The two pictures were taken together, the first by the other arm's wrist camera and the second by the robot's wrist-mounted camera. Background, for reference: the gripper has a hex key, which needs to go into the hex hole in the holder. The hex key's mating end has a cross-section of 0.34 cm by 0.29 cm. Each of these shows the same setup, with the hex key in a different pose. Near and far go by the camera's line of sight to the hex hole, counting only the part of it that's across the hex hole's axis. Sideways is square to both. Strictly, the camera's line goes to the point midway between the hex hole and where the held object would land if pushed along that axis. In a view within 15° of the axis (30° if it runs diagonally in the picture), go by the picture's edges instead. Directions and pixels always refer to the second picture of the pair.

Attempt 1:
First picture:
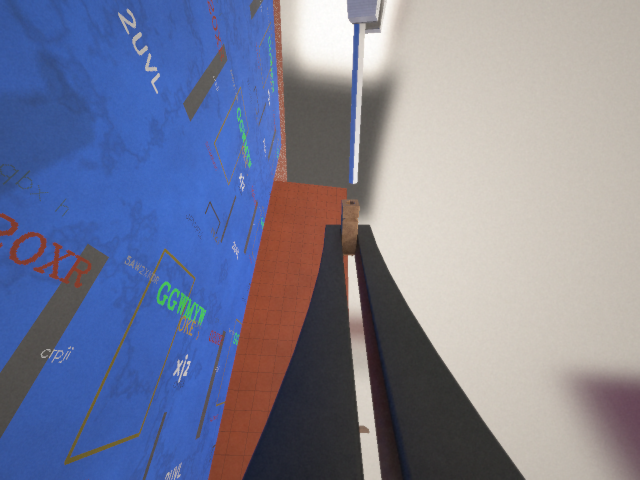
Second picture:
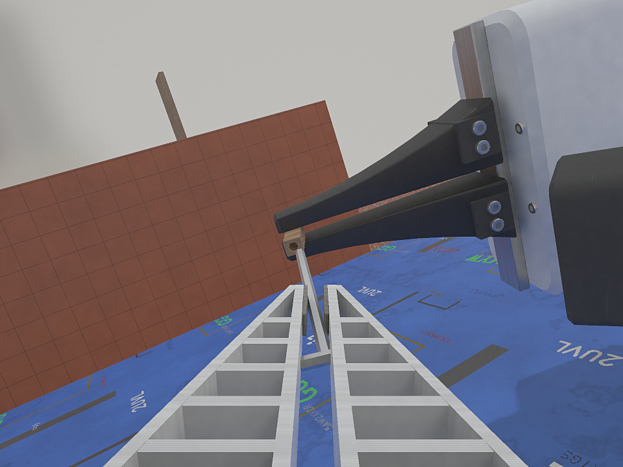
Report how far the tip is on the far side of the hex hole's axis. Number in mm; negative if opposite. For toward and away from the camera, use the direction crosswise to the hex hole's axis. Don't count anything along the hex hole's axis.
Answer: -1

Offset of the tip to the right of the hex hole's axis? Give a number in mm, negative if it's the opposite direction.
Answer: 3
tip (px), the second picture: [299, 252]
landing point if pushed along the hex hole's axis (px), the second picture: [300, 244]

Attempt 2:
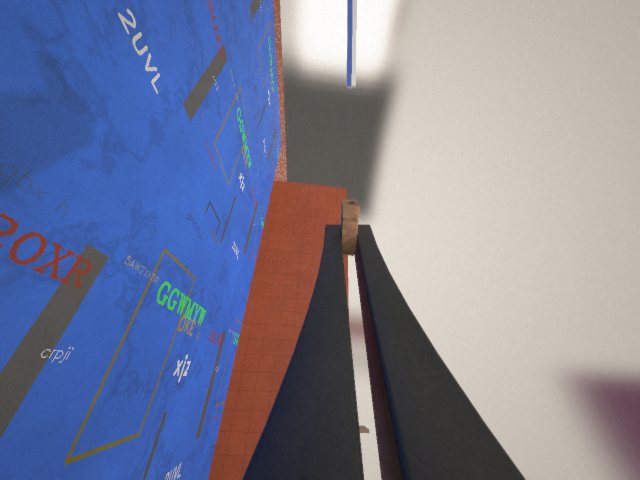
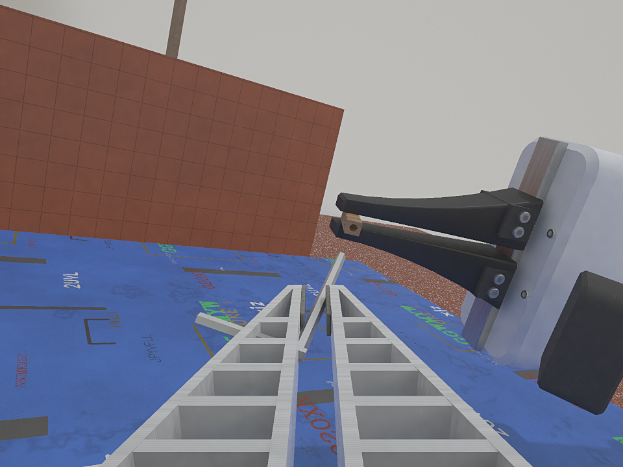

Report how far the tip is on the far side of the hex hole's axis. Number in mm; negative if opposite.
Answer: -3

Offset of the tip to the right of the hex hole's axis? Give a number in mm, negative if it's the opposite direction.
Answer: -8
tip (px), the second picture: [341, 256]
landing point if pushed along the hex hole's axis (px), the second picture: [335, 226]

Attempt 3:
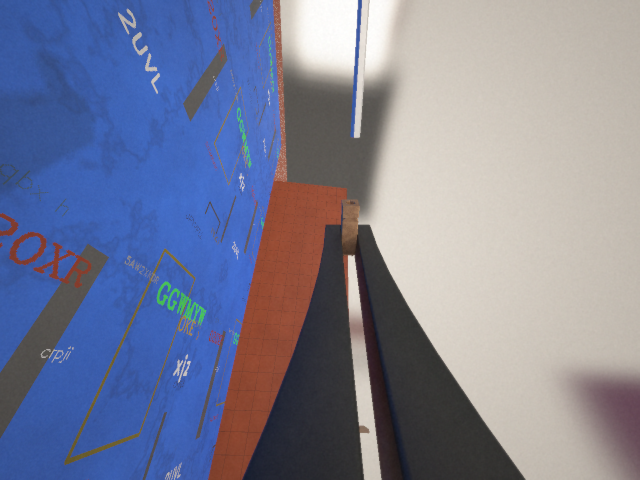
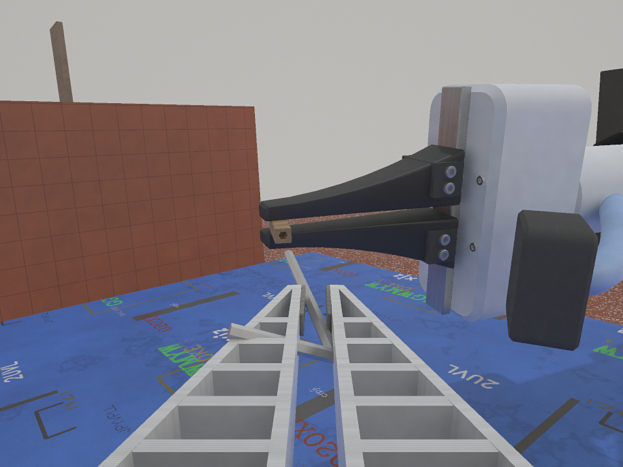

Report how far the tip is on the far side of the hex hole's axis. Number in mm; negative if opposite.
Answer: -1

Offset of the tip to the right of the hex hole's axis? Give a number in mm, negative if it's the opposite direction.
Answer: -1
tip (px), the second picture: [288, 253]
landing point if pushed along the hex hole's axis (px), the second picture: [280, 235]

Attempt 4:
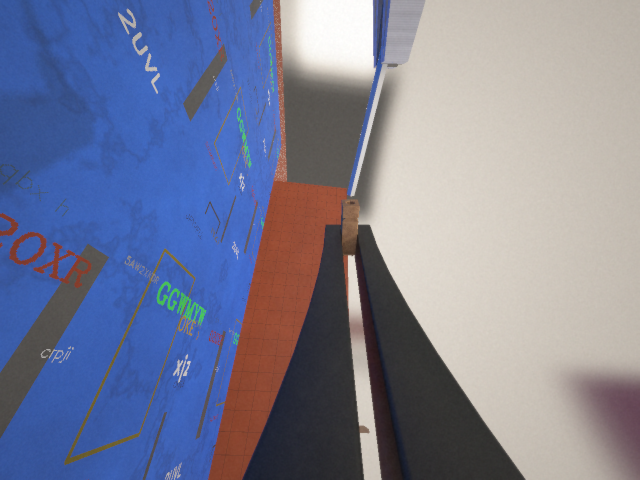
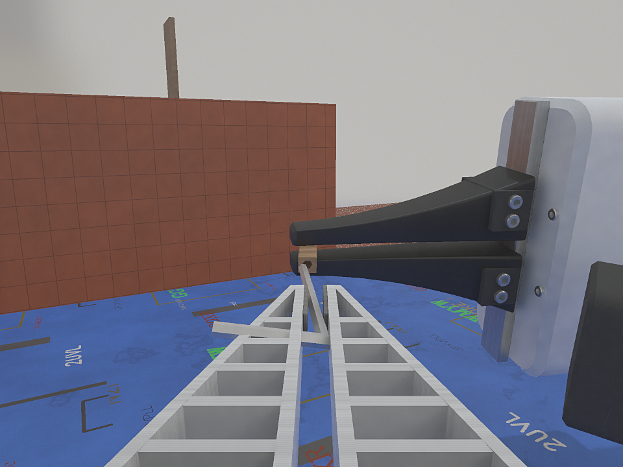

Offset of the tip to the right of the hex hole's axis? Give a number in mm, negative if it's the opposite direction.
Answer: -2
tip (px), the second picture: [302, 267]
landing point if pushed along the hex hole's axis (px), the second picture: [303, 265]

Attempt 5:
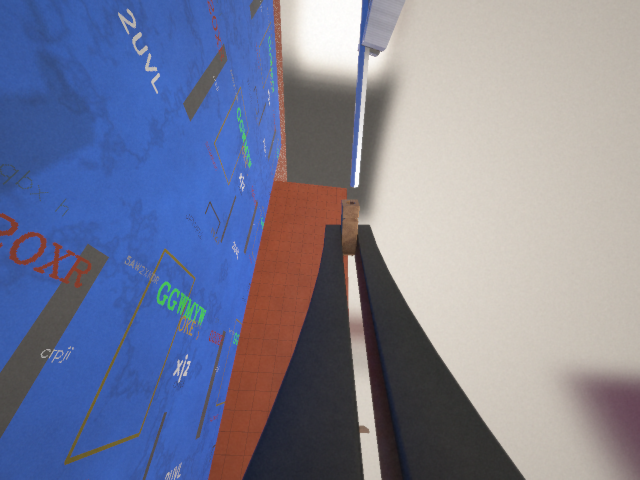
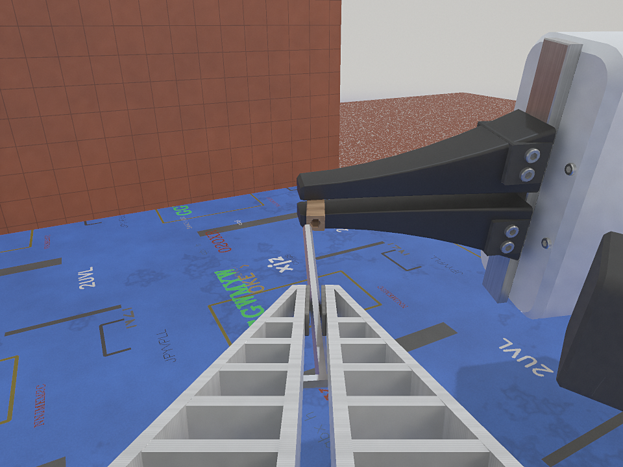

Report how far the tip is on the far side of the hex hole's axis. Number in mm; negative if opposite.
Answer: -1

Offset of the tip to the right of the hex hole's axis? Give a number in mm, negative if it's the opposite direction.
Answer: -3
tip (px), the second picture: [307, 227]
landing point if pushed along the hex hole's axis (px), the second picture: [307, 220]
